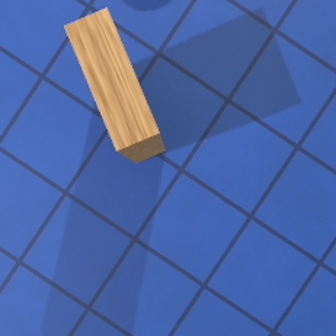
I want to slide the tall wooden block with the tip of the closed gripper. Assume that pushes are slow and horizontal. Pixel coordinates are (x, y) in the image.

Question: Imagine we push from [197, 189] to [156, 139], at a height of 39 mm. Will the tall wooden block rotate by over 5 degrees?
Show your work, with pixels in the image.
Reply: In the image, it goes mostly up.
The center of mass is at [124, 100]. Projected to the push's height, it's at [127, 105].
The push's line passes through the center of mass.
Pushing up, through the center of mass, slides it with almost no turn.
Answer: No
